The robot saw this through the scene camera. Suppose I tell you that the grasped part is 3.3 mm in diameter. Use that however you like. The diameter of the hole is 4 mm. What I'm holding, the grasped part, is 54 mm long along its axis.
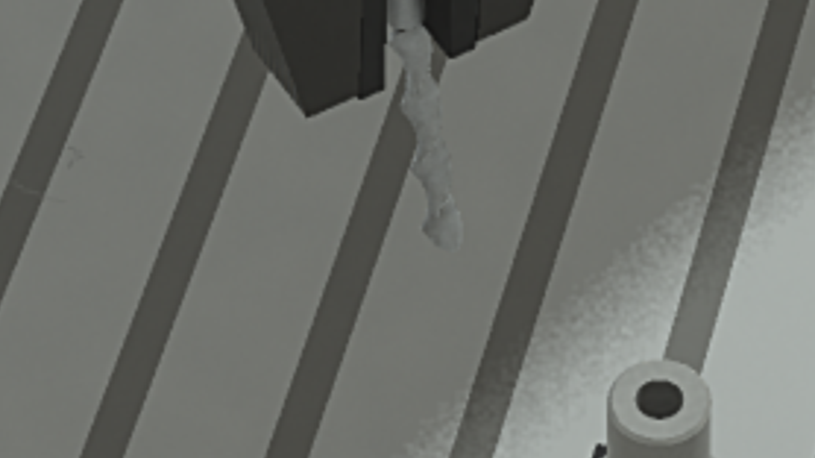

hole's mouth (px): (659, 399)
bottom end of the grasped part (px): (443, 240)
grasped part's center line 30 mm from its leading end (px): (405, 13)
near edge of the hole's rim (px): (660, 419)
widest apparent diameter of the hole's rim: 49 px
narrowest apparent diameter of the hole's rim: 40 px
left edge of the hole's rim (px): (635, 400)
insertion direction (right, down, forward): [-0.03, 0.61, 0.79]
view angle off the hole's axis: 35.0°
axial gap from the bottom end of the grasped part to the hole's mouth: 13 mm
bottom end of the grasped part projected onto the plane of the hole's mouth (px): (448, 335)
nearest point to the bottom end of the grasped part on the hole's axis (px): (660, 305)
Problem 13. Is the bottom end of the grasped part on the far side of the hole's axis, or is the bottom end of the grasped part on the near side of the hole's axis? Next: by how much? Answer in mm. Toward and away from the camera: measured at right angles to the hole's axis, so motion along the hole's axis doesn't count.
far side, 7 mm
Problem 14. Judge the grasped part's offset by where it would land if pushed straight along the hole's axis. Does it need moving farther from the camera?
No.
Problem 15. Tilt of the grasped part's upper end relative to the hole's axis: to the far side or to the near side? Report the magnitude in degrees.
near side, 1.7°
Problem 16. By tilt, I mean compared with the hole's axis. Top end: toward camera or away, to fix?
away
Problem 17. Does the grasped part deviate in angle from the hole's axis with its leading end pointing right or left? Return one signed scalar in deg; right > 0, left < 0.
3.8
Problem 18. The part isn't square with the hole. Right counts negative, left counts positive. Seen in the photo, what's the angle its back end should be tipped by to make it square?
-3.8°
